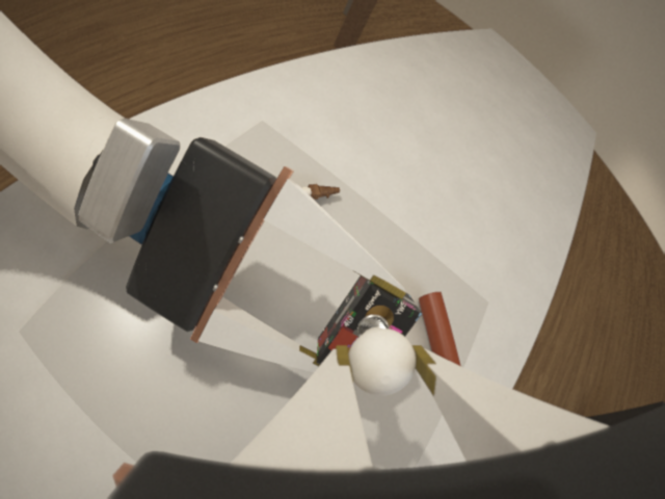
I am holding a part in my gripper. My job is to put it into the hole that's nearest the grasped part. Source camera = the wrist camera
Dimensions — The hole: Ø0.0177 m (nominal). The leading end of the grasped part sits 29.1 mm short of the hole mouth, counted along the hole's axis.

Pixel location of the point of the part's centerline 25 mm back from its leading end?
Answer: x=378, y=350
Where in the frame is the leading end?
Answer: x=373, y=328
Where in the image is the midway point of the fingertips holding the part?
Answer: x=379, y=353
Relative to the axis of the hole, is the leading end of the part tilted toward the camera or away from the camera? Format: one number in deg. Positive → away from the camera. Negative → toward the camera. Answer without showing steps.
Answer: +1
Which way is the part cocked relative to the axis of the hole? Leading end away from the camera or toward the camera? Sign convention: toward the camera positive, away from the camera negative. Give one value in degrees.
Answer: -1
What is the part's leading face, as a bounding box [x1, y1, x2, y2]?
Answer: [358, 315, 387, 341]
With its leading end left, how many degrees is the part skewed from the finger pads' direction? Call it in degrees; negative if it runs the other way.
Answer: -1
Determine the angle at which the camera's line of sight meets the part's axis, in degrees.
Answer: 25
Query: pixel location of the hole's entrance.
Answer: x=379, y=318
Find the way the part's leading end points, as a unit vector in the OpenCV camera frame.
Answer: [-0.01, -0.18, 0.98]
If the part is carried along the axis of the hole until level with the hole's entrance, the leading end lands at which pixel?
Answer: x=367, y=308
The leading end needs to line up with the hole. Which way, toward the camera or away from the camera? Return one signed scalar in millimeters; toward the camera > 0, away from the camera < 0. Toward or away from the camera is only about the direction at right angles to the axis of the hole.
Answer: -9.1
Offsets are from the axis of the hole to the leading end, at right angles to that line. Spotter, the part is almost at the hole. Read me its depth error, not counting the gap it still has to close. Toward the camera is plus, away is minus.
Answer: +9.1 mm
